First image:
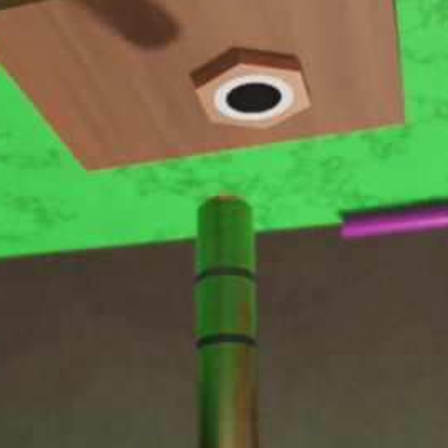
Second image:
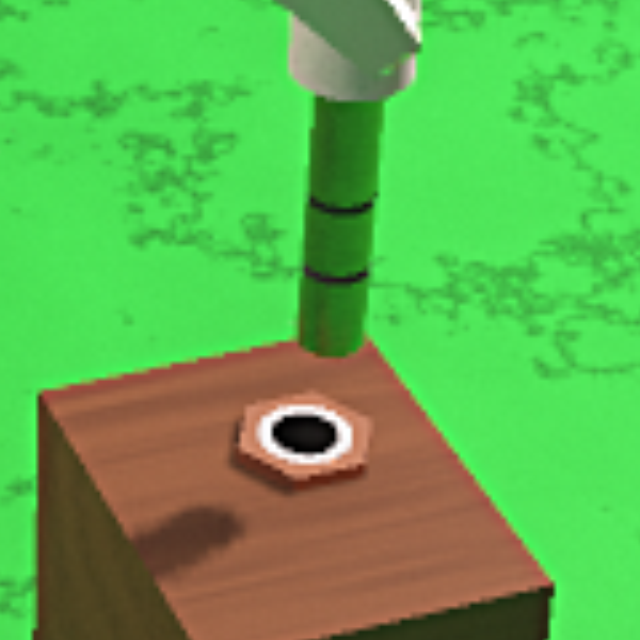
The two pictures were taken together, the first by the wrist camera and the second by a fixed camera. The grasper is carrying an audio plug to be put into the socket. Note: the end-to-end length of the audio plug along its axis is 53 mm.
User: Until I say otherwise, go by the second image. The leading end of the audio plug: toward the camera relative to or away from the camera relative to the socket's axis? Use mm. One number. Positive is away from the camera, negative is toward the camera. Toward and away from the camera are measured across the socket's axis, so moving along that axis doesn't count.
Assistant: -3.3

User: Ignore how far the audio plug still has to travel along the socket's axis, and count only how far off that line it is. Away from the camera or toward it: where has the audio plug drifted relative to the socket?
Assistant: Toward it
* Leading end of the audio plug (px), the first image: x=224, y=203
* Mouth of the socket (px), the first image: x=253, y=98
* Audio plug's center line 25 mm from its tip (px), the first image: x=227, y=420
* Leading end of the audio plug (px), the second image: x=329, y=345
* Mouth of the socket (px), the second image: x=305, y=434
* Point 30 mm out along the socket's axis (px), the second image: x=325, y=169
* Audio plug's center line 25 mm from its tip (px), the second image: x=347, y=116
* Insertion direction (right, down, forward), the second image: [-0.01, 0.81, 0.58]
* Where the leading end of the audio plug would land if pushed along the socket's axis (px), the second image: x=320, y=456
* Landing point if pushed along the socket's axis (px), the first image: x=222, y=103

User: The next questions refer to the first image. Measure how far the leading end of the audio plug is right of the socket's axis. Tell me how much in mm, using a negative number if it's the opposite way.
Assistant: -3.6

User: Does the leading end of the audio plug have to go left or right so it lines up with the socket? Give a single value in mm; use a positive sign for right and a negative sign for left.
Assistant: 3.6
